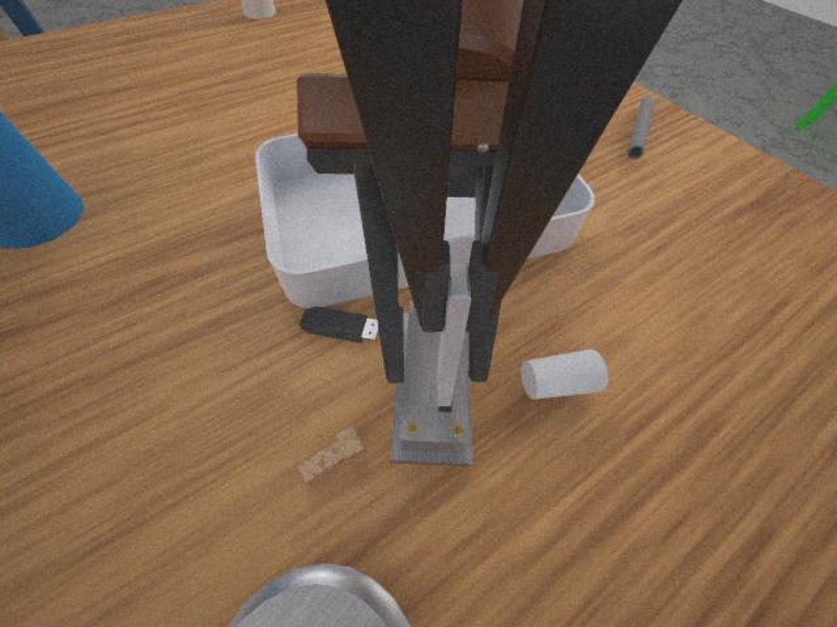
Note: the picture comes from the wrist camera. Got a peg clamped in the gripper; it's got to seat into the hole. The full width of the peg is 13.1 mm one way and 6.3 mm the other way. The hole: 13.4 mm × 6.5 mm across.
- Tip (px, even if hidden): (443, 393)
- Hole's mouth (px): (445, 398)
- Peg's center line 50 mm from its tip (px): (450, 343)
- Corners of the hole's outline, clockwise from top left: (438, 385), (451, 385), (451, 411), (438, 411)
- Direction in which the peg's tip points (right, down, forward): [0.00, 0.55, 0.83]
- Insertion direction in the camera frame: [-0.02, 0.53, 0.85]
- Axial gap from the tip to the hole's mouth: 5 mm
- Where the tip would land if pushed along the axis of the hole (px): (442, 396)
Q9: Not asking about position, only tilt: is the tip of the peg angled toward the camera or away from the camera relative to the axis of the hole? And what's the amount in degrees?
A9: Toward, 1°
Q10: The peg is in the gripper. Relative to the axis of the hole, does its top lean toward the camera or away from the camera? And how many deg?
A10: Away, 1°
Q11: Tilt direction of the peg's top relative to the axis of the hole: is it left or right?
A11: Left
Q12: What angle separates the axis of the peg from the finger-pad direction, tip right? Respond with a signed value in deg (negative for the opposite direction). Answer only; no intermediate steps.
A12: 0
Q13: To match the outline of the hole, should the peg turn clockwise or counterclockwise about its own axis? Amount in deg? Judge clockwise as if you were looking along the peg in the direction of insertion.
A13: Clockwise, 3°
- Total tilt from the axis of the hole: 2°
